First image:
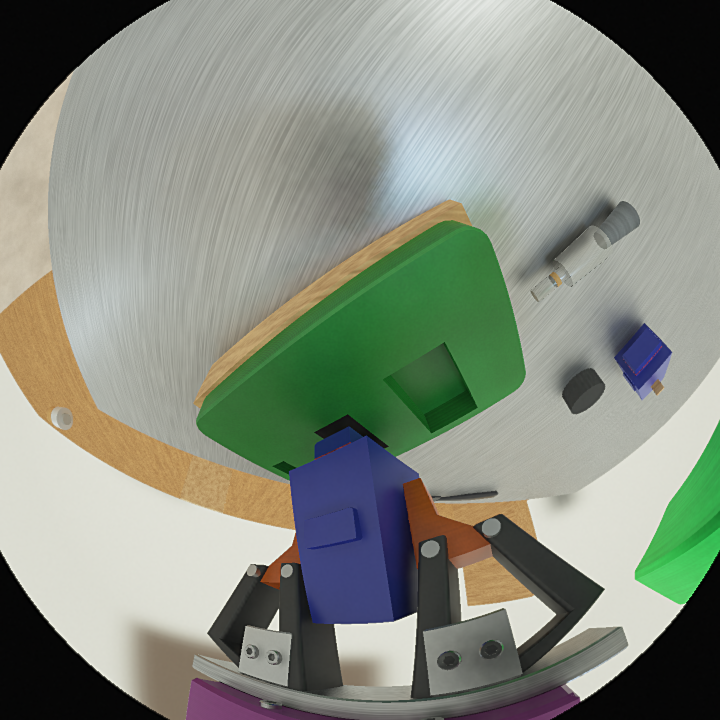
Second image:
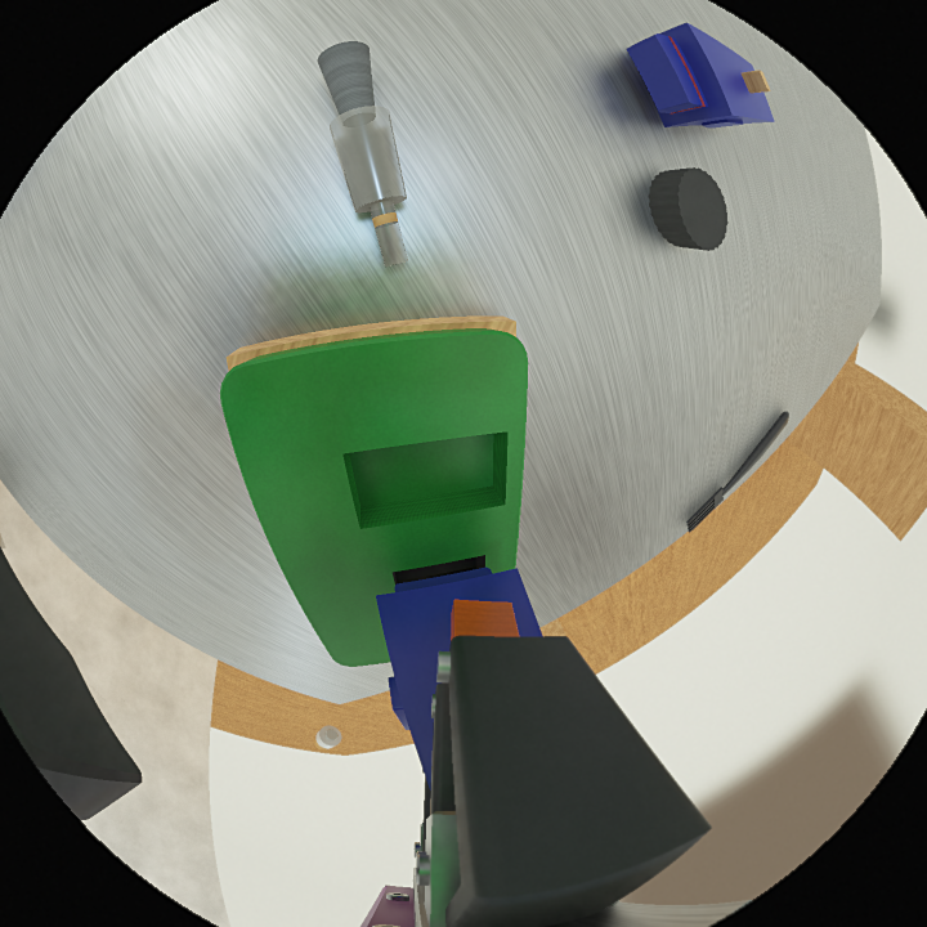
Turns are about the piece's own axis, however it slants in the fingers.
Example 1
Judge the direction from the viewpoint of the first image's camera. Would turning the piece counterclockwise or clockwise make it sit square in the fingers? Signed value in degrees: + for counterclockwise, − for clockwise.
-9
